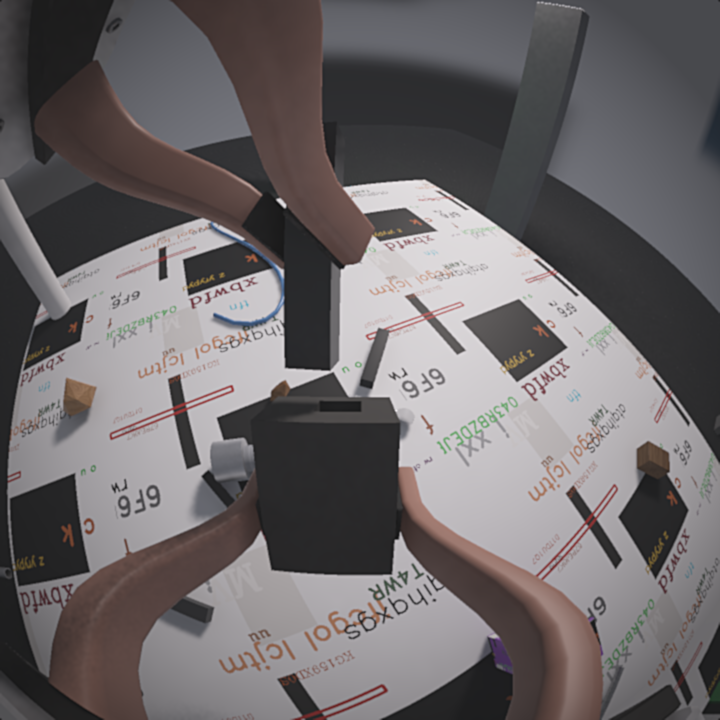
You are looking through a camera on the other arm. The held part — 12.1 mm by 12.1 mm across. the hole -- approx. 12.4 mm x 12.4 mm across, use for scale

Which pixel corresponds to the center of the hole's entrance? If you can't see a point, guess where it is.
(338,406)
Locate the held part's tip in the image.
(313,364)
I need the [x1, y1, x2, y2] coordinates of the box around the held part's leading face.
[284, 358, 339, 371]
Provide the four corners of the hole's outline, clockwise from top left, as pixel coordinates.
(319,400), (361,400), (361,412), (313,411)
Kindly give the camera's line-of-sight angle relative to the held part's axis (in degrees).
76 deg
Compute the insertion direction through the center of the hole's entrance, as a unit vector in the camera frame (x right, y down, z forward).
[0.00, 0.99, 0.10]
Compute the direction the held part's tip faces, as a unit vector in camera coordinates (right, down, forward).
[-0.02, 0.98, 0.22]
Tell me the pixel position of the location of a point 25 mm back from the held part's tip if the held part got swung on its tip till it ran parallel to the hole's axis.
(313,272)
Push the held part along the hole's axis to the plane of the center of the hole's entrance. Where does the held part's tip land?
(314,405)
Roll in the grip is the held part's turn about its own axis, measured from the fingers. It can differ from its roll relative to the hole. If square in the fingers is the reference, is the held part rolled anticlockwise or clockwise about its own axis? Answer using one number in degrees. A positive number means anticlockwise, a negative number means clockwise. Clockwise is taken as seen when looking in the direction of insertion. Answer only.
32
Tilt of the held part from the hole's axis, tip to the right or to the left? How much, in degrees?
left, 1 deg
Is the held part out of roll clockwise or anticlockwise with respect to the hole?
clockwise
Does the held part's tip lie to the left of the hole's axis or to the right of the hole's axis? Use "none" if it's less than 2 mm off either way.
left
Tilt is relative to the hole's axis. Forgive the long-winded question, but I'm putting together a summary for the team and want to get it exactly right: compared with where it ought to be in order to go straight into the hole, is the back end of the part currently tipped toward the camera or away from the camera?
Toward
